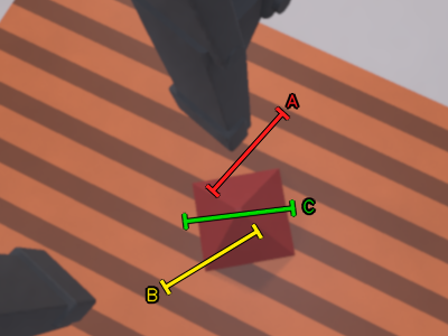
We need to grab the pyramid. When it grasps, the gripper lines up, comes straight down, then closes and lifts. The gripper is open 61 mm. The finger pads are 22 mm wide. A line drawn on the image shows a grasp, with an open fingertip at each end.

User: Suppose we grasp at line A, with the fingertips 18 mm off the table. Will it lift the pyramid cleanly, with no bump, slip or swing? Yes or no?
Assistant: No
